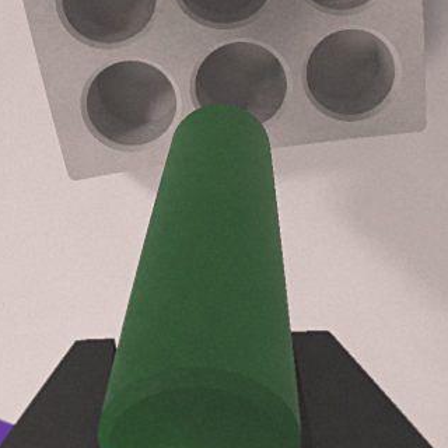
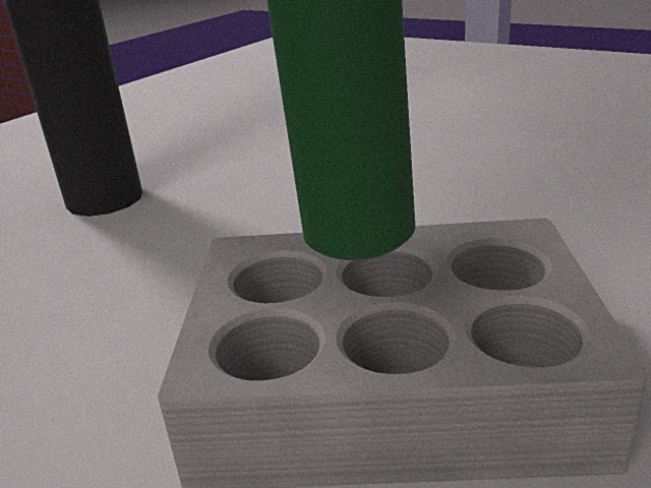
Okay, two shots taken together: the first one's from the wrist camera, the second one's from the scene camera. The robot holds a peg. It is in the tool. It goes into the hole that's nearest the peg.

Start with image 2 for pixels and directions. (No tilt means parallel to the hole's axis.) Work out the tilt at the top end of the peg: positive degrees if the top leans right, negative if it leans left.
-2.6°
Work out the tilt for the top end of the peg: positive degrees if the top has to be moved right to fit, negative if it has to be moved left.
+2.6°
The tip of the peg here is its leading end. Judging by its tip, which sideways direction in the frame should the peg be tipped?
Left
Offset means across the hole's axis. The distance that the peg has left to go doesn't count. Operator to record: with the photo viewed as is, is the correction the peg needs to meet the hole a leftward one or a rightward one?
Rightward
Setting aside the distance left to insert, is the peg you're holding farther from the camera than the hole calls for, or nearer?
Nearer
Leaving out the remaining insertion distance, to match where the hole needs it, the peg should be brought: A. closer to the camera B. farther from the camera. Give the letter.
B
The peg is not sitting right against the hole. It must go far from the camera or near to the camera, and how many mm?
Far from the camera, by 8.2 mm.
